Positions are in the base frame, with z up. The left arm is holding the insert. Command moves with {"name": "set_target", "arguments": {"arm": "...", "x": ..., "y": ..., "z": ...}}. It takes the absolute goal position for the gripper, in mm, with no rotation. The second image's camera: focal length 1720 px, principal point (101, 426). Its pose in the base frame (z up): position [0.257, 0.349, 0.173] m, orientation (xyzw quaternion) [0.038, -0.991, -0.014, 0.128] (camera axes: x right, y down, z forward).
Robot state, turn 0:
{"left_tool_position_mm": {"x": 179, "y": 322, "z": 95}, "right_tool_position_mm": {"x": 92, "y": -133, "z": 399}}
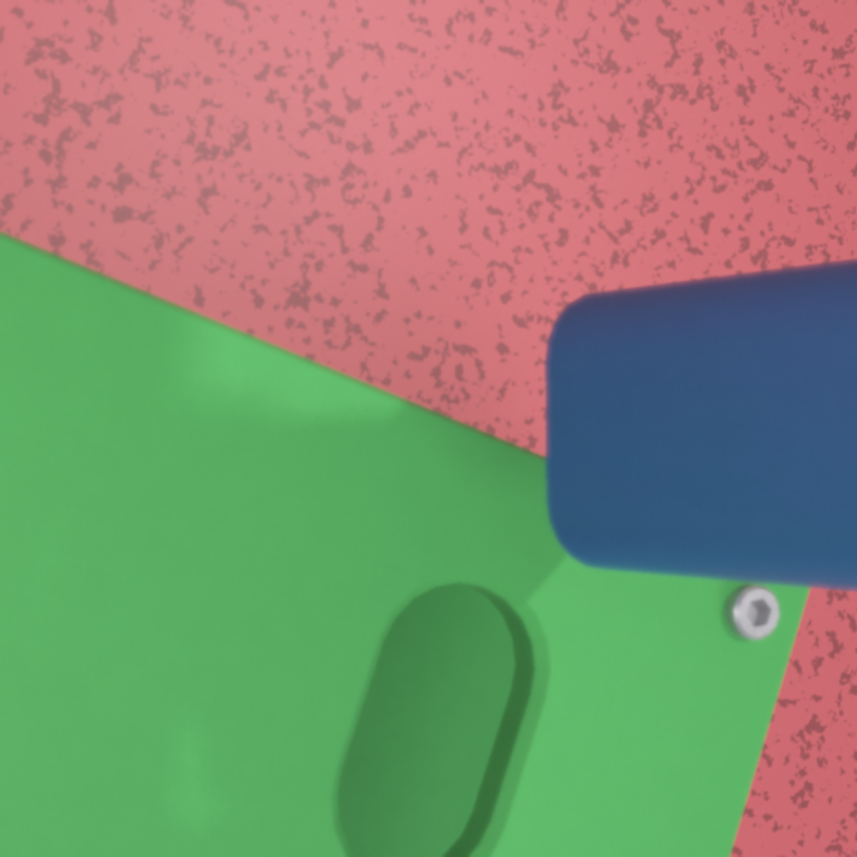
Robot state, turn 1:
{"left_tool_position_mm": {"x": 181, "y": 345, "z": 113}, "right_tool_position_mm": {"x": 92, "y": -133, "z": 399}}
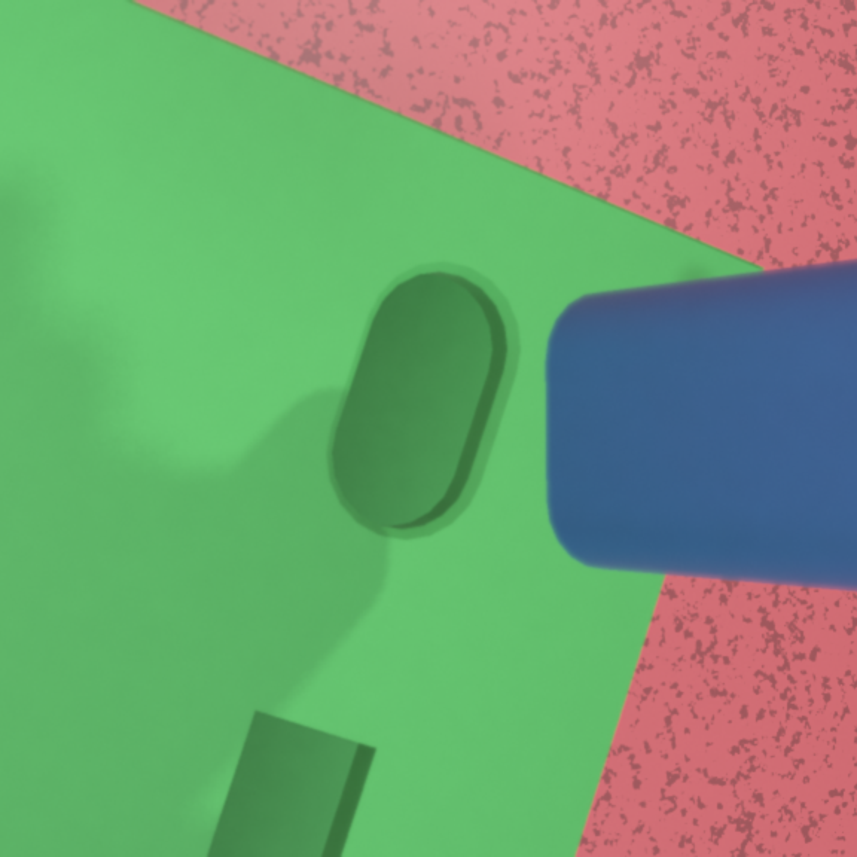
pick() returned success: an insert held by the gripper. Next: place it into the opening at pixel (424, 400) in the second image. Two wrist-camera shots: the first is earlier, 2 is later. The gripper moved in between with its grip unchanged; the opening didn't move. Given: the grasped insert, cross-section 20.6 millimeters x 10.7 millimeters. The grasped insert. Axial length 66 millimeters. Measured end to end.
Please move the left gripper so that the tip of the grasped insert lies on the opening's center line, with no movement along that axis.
{"name": "set_target", "arguments": {"arm": "left", "x": 183, "y": 344, "z": 113}}
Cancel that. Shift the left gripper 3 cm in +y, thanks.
{"name": "set_target", "arguments": {"arm": "left", "x": 181, "y": 375, "z": 113}}
